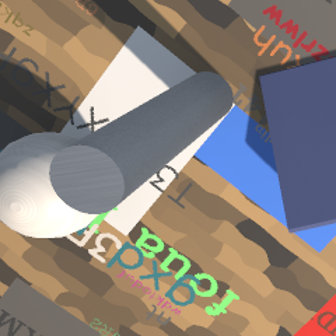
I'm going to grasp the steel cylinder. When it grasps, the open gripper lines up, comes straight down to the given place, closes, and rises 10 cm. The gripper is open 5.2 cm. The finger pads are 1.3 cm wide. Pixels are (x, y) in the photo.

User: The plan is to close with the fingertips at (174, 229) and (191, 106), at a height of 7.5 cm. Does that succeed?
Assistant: No.
